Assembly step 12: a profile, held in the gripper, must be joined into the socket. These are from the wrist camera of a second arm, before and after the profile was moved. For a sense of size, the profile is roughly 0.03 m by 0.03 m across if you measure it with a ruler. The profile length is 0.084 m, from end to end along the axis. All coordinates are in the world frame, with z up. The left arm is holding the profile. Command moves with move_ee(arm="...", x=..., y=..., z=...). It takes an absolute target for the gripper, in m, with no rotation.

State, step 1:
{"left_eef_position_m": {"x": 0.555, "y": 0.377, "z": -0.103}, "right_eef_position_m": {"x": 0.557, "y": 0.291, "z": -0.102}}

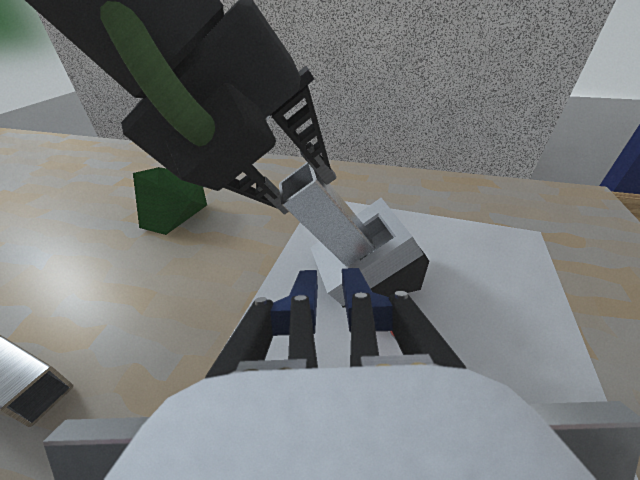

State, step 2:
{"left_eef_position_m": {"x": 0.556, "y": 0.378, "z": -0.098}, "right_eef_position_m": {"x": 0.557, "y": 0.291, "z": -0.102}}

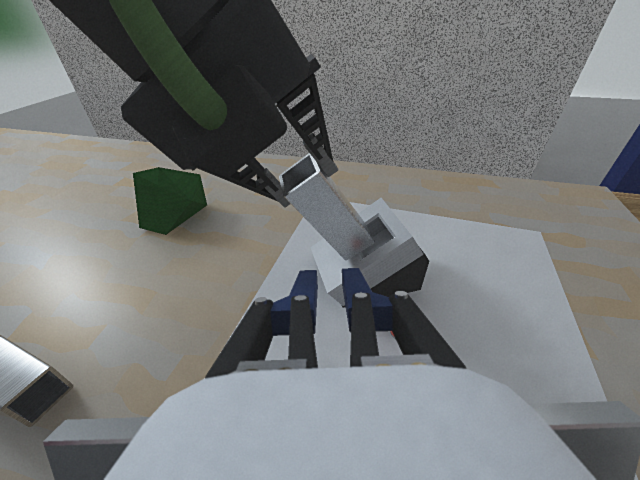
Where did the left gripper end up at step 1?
{"x": 0.555, "y": 0.377, "z": -0.103}
